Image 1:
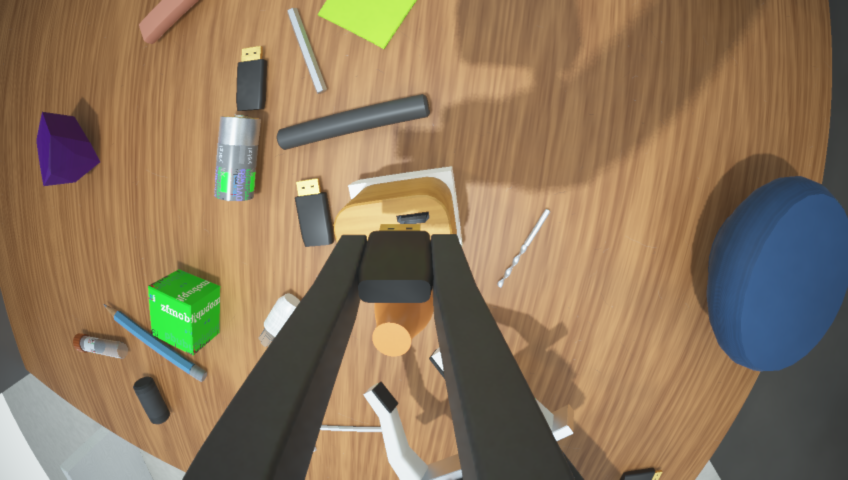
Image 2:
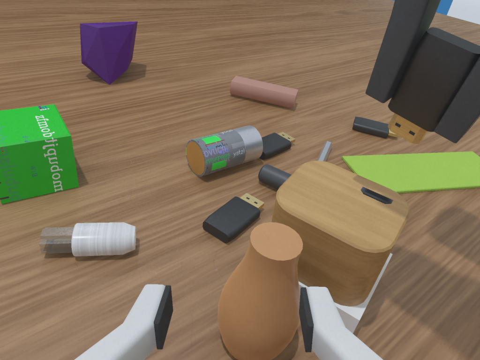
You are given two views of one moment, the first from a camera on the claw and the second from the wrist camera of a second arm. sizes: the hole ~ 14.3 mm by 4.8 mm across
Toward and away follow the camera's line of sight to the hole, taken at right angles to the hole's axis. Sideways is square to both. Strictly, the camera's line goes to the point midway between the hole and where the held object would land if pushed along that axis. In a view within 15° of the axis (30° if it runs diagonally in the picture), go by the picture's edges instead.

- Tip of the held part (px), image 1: [400, 229]
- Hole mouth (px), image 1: [413, 218]
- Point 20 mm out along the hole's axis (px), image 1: [406, 235]
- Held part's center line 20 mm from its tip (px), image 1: [397, 255]
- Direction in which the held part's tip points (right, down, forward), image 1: [-0.01, -0.42, 0.91]
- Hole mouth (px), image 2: [375, 196]
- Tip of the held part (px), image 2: [403, 134]
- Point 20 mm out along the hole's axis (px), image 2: [390, 160]
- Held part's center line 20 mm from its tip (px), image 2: [425, 93]
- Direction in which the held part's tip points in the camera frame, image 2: [-0.10, 0.67, 0.73]
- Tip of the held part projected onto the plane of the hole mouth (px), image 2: [380, 189]
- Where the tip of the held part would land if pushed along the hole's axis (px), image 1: [411, 206]

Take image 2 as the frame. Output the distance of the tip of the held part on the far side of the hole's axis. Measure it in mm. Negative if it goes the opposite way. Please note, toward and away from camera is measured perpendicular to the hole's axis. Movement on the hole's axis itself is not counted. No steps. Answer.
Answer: 5.6

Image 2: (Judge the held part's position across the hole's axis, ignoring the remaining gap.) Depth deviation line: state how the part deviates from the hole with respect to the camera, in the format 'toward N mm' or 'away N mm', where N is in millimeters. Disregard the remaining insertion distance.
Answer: away 5.6 mm

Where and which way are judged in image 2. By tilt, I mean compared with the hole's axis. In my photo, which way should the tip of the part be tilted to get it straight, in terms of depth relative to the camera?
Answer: Toward the camera

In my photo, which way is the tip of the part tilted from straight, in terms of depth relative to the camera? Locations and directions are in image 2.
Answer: Away from the camera

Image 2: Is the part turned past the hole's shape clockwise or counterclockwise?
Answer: clockwise

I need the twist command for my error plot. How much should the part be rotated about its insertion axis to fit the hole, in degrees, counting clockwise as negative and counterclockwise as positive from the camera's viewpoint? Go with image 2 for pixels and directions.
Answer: 9°
